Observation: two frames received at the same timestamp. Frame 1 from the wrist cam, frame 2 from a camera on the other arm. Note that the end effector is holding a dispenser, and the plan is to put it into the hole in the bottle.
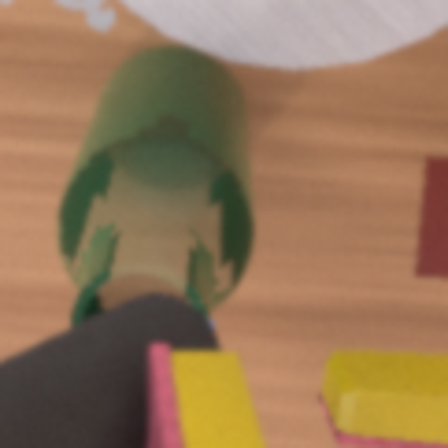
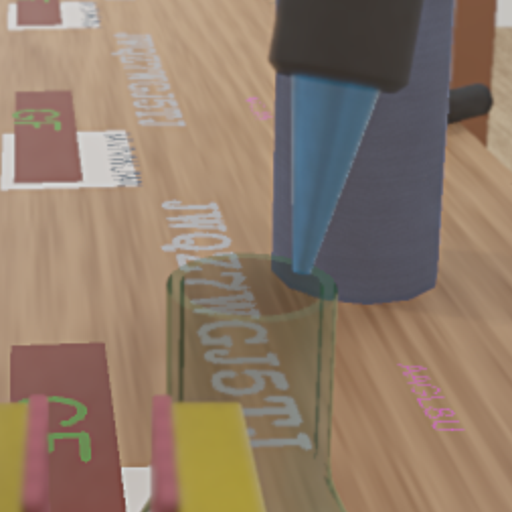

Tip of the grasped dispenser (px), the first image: (208, 325)
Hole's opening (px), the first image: (139, 330)
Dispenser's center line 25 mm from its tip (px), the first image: (144, 367)
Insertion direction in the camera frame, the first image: [0.14, -0.22, 0.97]
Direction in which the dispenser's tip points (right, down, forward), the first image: [0.38, 0.01, 0.93]
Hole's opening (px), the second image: (251, 285)
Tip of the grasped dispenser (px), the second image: (300, 272)
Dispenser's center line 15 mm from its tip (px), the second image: (328, 119)
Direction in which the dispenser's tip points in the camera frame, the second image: [-0.18, 0.98, 0.02]
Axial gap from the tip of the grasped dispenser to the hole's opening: 4.9 mm
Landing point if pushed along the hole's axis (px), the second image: (299, 319)
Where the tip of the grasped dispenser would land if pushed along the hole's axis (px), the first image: (208, 310)

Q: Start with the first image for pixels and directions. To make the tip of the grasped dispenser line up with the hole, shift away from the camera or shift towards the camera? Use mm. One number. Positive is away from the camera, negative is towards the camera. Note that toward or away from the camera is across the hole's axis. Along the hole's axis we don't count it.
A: 3.7

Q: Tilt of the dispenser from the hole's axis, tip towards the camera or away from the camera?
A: Away

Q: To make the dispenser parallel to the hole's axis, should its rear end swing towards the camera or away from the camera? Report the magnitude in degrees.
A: 11.5° away
